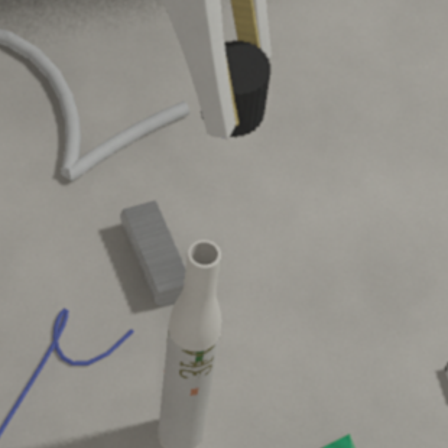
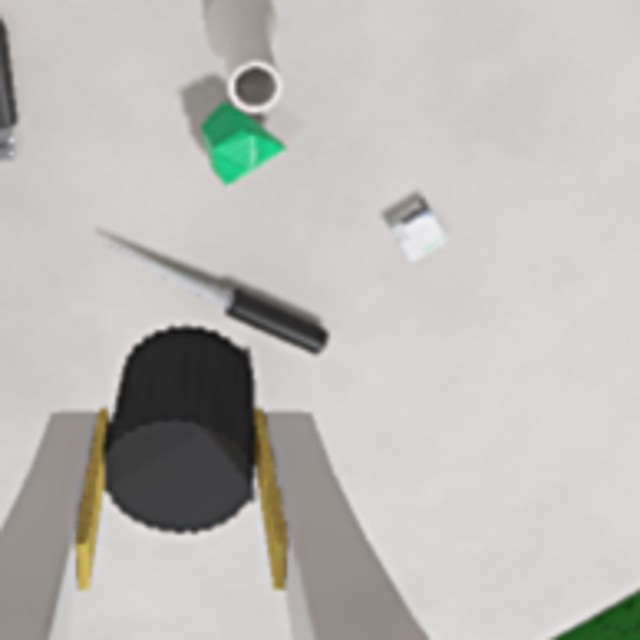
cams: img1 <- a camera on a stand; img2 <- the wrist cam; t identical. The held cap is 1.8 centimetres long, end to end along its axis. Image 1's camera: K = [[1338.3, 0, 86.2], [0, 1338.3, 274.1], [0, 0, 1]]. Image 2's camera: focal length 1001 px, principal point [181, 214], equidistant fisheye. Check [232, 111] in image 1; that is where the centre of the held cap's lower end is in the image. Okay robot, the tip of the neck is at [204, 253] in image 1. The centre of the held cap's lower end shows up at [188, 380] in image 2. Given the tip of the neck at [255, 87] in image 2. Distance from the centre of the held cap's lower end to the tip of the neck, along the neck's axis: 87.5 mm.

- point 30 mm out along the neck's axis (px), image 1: [211, 196]
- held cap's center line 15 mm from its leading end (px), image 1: [236, 74]
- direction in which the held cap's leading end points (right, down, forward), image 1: [0.03, 0.48, 0.88]
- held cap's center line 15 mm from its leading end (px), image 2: [179, 463]
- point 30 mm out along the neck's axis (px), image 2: [268, 145]
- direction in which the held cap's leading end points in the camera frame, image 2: [0.07, -0.44, 0.90]
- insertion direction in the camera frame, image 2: [0.00, -0.44, 0.90]
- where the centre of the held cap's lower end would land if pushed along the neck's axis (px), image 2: [184, 117]
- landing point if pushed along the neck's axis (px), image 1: [206, 295]
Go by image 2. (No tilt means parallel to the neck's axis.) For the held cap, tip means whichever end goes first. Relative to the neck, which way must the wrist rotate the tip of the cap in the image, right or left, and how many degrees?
Left, 4 degrees
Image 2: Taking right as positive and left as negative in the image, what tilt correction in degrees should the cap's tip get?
-4°
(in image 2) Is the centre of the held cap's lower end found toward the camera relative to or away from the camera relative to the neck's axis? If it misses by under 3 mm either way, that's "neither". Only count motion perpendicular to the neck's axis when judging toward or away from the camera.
away
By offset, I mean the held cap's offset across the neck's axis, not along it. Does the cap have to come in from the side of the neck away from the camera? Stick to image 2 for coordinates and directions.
Yes
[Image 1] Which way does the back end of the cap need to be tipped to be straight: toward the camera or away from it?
The back end needs to be tipped away from the camera.
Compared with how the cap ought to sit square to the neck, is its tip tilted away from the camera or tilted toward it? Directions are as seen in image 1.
Away from the camera
